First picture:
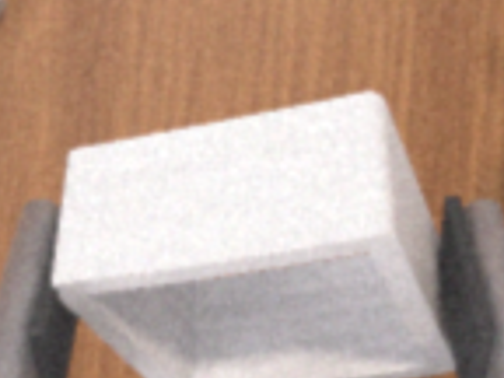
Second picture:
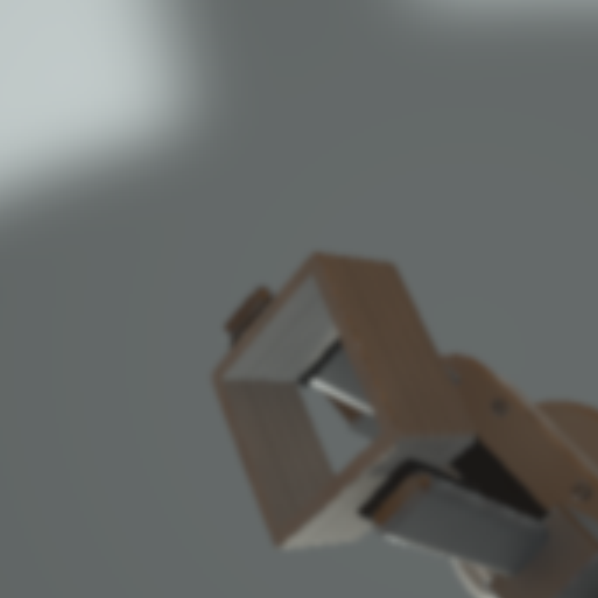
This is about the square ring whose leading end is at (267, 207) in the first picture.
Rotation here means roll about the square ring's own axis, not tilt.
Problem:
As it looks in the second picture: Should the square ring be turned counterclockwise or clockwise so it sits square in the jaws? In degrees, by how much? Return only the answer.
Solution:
counterclockwise, 18°

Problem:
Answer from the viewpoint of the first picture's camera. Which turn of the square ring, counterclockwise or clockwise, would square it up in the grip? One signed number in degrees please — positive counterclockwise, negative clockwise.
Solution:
-18

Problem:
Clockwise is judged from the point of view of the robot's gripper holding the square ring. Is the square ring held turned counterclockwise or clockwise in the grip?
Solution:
counterclockwise
